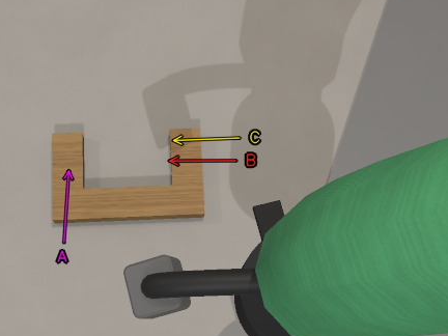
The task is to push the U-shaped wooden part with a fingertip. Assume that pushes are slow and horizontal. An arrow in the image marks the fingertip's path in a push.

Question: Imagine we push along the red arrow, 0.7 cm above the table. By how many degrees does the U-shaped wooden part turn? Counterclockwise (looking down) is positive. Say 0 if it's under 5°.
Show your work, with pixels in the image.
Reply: The push goes from [236, 160] to [169, 160].
In the image, it goes mostly left.
The center of mass is at [128, 184].
The push's line passes above the center of mass.
Pushing left, above the center of mass, turns it counterclockwise.
Answer: 9
